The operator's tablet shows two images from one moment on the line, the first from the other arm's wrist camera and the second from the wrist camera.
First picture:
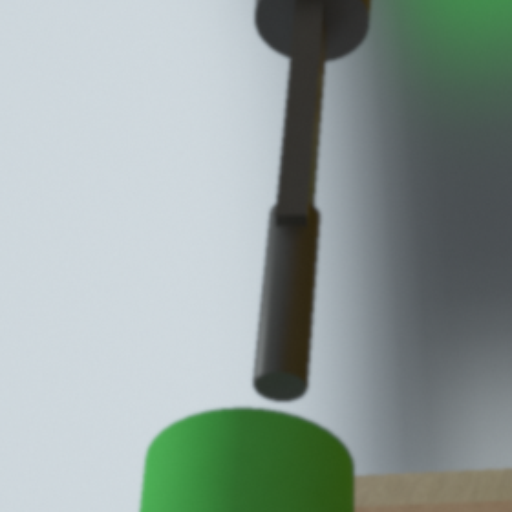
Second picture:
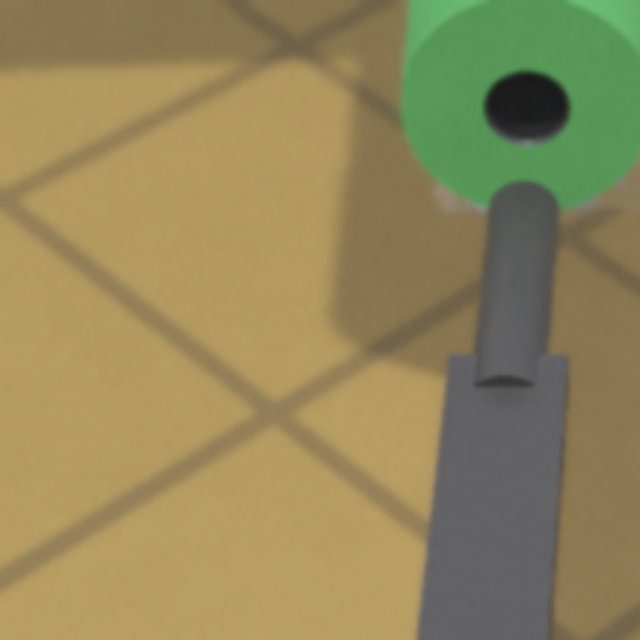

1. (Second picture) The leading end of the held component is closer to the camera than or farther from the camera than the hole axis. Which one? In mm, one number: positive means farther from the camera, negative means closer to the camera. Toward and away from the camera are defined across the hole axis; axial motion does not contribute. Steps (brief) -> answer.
The second picture: leading end at x=524, y=208, hole at x=527, y=108
The first picture: leading end at x=280, y=387, hole at x=249, y=468
Let g be the gap along the axis, d the offset away from the second picture's camera, and s the offset to the right in the second picture
s ≈ 0.1 mm
In the second picture it looks 6.3 mm out along the axis: 0.56 g + 0.83 d = 6.3
In the first picture it looks 6.9 mm out along the axis: 0.83 g + 0.1 d - 0.54 s = 6.9
Solving: g = 8.1 mm, d = 2.1 mm
Final answer: 2.1
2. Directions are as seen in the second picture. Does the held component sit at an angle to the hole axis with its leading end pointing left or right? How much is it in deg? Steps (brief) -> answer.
Leading end at x=524, y=208
30 mm back along its center line: x=494, y=535
If it were straight, that would be at x=513, y=521
The difference has a component of 19.5 px left
At about 17.11 px/mm, that's 19.5 / 17.11 = 1.1 mm
Its back end leans asin(1.1 / 30) = 2° that way, so its leading end points right
Final answer: 2 degrees right
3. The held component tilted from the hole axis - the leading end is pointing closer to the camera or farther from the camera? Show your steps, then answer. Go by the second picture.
Leading end at x=524, y=208
30 mm back along its center line: x=494, y=535
If it were straight, that would be at x=513, y=521
The difference has a component of 15.4 px farther from the camera
At about 12.65 px/mm, that's 15.4 / 12.65 = 1.2 mm
Its back end leans asin(1.2 / 30) = 2° that way, so its leading end points closer to the camera
Final answer: closer
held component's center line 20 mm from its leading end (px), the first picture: x=295, y=205
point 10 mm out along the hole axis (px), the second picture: x=523, y=198
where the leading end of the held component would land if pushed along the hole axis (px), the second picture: x=527, y=136
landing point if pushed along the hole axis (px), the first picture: x=276, y=467
